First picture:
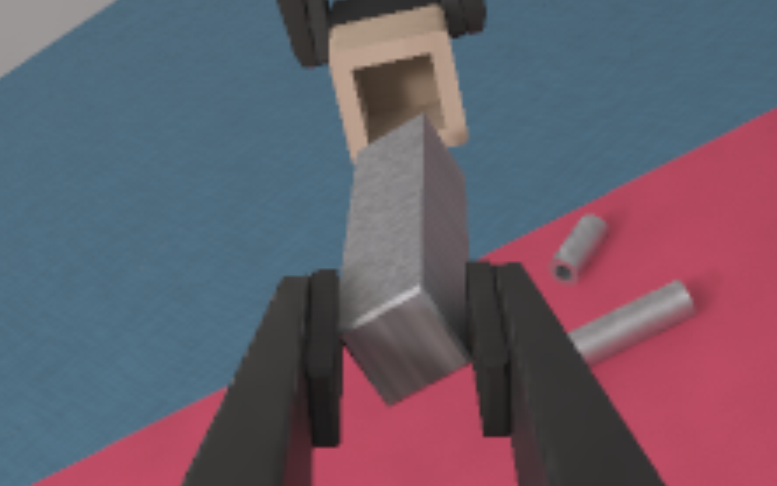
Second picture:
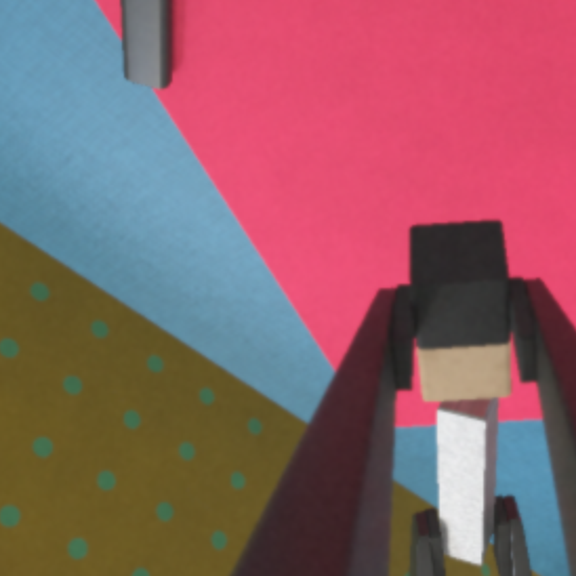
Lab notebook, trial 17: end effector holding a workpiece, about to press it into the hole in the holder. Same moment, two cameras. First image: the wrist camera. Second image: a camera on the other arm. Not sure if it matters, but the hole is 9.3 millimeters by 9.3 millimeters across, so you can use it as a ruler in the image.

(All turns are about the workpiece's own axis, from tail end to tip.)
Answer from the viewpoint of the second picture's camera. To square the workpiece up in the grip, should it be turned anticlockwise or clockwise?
anticlockwise
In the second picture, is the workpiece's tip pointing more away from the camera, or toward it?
toward
